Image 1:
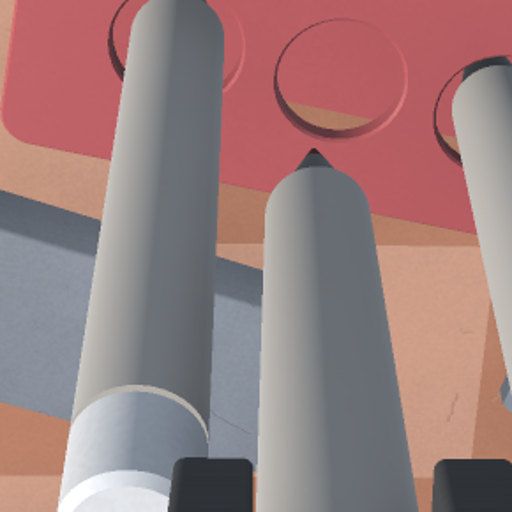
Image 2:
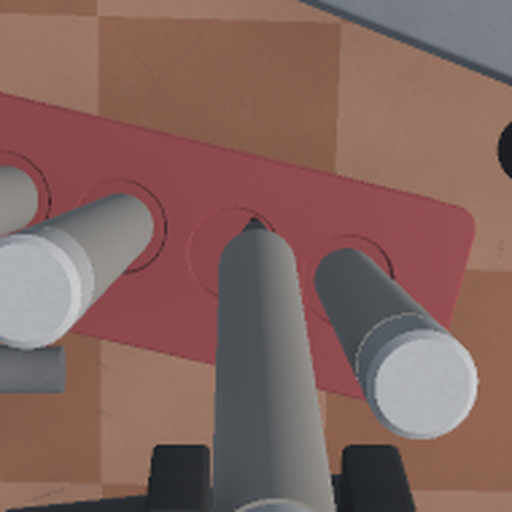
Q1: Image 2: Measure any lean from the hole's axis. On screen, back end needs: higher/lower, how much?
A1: Higher, 12.0°
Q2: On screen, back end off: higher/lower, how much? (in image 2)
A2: Lower, 12.0°
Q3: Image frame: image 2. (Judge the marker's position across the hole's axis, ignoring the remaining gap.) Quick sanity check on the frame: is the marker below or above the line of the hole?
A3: Above
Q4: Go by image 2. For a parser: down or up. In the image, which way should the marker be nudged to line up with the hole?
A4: down
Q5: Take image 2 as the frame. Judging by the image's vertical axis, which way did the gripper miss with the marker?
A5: Up
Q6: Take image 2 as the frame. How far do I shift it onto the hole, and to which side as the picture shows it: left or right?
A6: 4.1 mm to the left
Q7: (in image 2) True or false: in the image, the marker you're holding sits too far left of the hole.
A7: False
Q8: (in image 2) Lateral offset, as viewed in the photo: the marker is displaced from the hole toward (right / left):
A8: Right
